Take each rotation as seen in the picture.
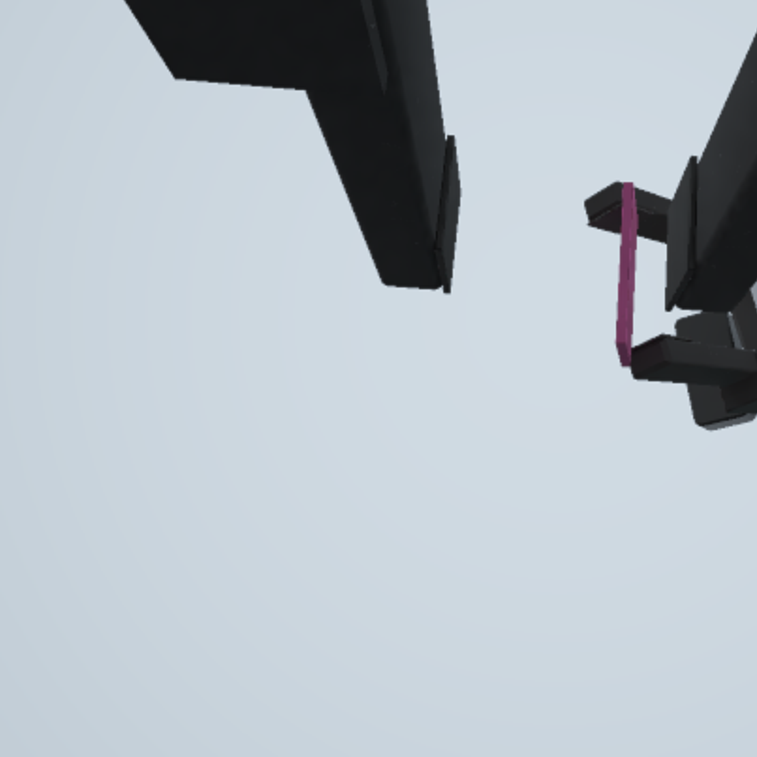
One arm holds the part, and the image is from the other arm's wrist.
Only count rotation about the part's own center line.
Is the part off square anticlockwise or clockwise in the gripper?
clockwise
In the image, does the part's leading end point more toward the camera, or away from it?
toward
